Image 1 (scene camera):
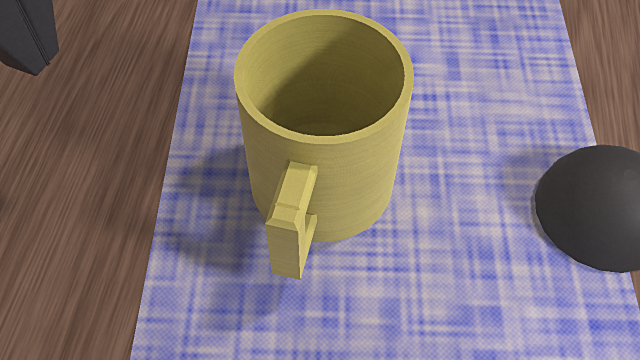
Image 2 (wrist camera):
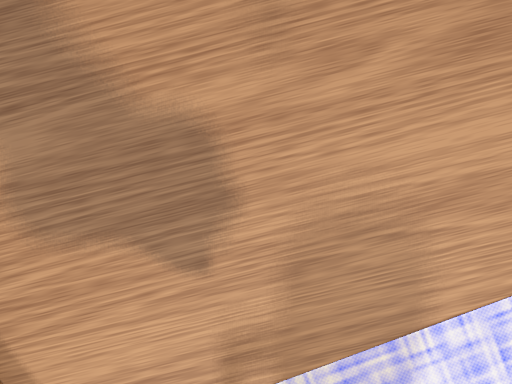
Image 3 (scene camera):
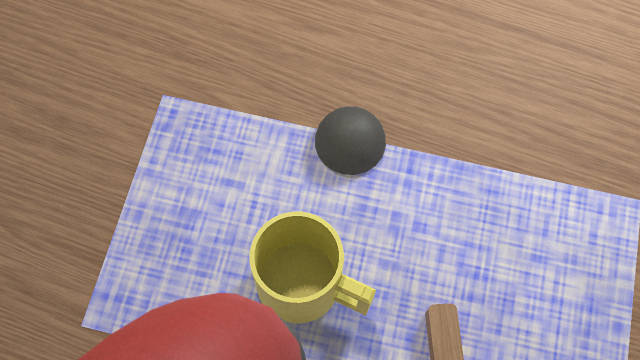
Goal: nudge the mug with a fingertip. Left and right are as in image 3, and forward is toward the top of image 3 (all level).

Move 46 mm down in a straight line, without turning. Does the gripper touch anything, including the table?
No
